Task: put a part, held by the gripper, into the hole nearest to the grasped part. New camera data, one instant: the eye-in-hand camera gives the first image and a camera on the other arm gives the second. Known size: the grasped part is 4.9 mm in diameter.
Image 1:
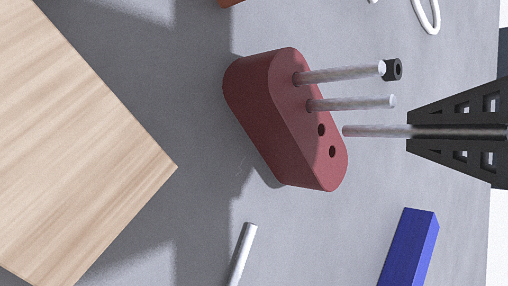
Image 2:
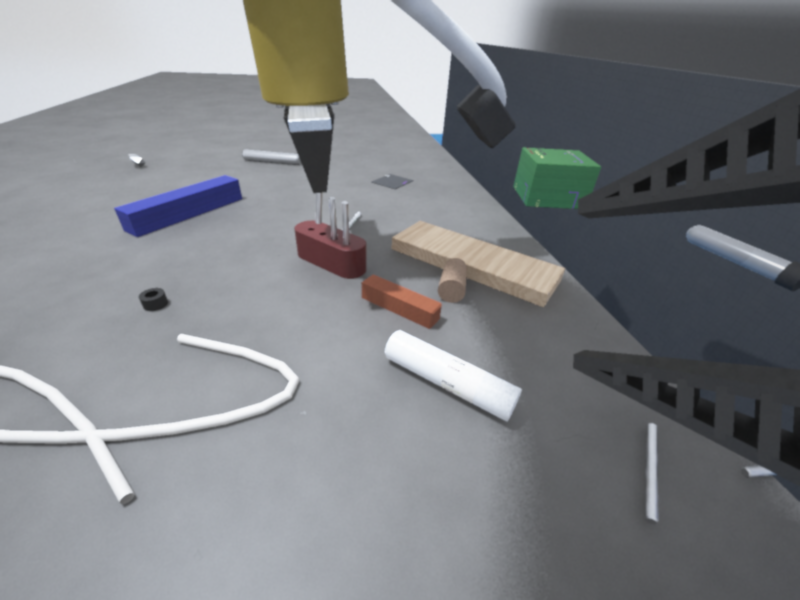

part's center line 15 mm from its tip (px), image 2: (319, 205)
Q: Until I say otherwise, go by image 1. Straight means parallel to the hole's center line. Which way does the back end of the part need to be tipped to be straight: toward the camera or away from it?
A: The back end needs to be tipped away from the camera.
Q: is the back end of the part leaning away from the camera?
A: no
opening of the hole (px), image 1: (321, 129)
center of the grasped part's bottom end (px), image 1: (344, 130)
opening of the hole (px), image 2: (322, 233)
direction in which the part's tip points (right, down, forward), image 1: [-0.62, -0.04, 0.78]
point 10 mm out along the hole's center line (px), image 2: (321, 222)
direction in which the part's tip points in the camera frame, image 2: [-0.15, 0.81, 0.57]
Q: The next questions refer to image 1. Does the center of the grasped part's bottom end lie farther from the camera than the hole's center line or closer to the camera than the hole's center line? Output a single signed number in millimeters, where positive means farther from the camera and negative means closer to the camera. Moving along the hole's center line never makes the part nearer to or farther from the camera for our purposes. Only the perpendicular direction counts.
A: 3
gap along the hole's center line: 9 mm
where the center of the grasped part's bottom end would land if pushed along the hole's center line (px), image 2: (319, 233)
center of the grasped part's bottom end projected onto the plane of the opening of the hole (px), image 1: (325, 130)
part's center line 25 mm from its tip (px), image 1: (403, 131)
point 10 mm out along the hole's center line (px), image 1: (342, 130)
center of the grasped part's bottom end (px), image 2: (318, 223)
